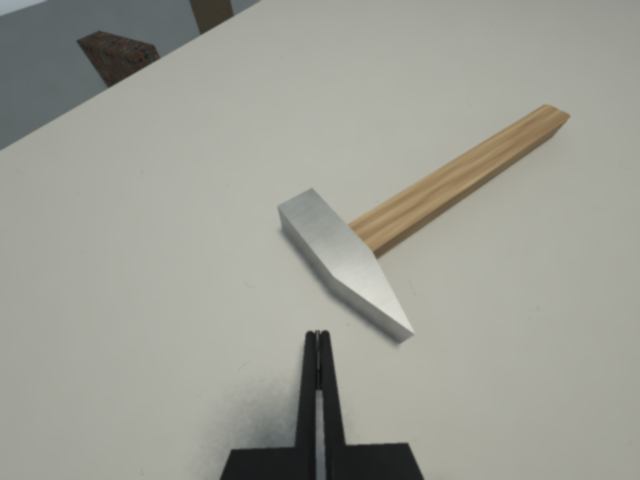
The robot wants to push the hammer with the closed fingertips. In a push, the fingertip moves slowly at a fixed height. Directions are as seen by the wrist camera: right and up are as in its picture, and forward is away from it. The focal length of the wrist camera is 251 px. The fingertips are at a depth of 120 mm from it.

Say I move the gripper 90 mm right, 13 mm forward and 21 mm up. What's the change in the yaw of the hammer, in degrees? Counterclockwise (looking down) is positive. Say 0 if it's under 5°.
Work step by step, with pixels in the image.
The push goes from (317, 347) to (489, 297).
In the image, it goes mostly right.
The center of mass is at (355, 239).
The push's line passes below the center of mass.
Pushing right, below the center of mass, turns it counterclockwise.
Answer: 25

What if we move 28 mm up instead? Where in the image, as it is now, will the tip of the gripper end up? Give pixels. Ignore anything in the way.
(317, 288)
